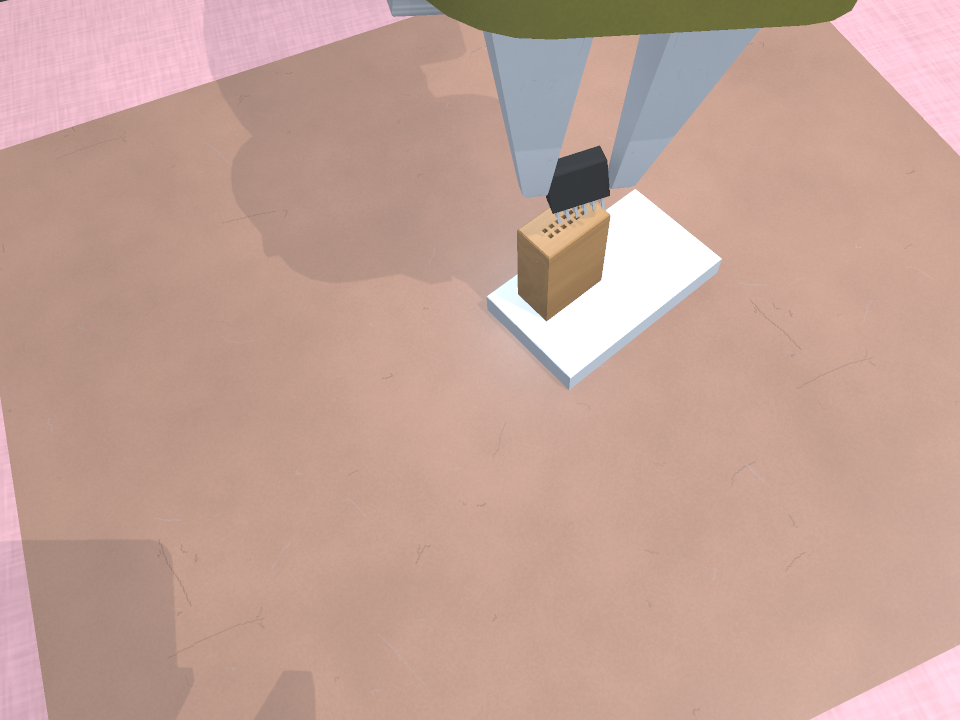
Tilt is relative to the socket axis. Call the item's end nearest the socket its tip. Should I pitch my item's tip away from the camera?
Yes.
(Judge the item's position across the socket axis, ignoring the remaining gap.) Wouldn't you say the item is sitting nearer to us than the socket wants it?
Yes
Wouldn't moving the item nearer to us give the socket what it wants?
No
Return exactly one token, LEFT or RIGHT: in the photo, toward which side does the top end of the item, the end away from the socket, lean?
LEFT
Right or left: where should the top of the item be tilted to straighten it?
right
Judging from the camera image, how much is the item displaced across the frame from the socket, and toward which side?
4 mm toward the right
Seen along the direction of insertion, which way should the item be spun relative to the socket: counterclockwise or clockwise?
It should be spun counterclockwise.
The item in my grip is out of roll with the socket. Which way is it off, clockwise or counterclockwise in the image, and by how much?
Clockwise, by 25°.
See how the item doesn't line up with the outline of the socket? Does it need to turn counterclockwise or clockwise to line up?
counterclockwise
